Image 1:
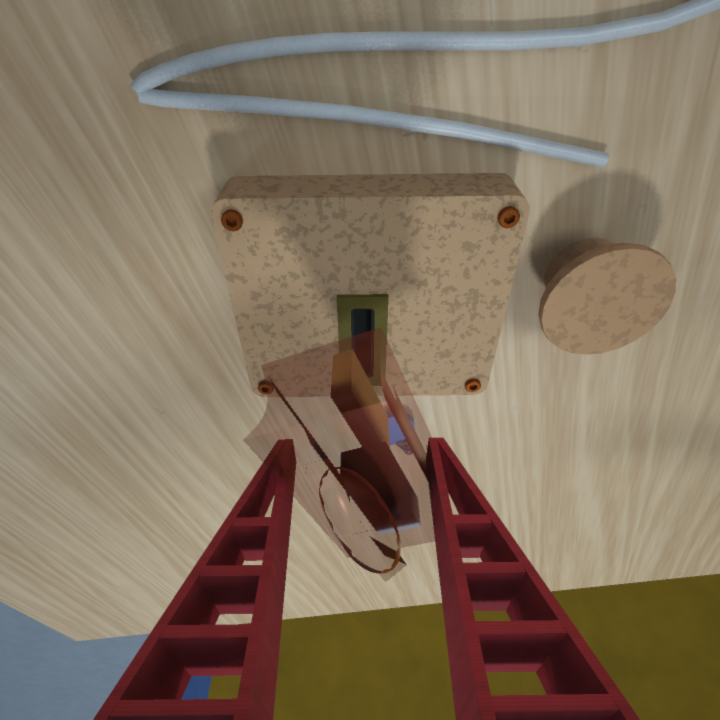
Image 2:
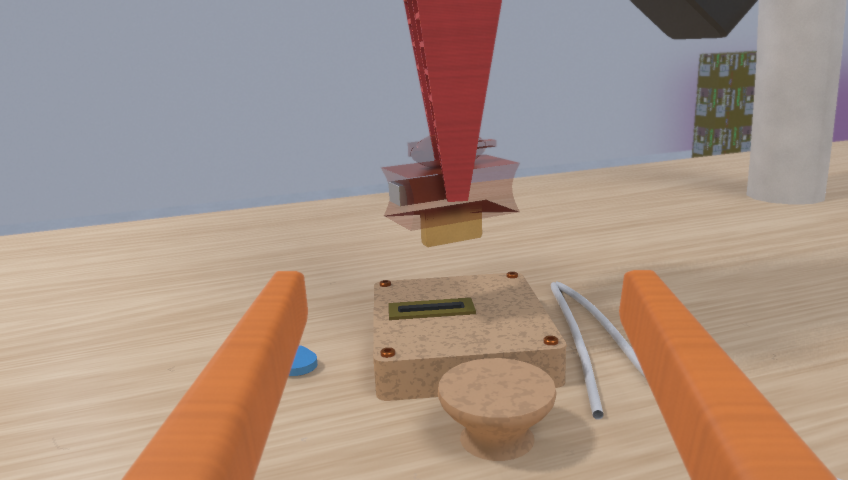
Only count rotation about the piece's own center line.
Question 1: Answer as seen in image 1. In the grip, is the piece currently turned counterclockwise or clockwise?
counterclockwise
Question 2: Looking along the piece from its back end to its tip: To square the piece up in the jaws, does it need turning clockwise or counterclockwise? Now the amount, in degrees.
clockwise, 21 degrees
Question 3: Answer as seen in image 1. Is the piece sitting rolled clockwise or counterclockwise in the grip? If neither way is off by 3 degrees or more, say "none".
counterclockwise
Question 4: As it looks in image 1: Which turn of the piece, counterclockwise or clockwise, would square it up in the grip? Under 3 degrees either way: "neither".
clockwise
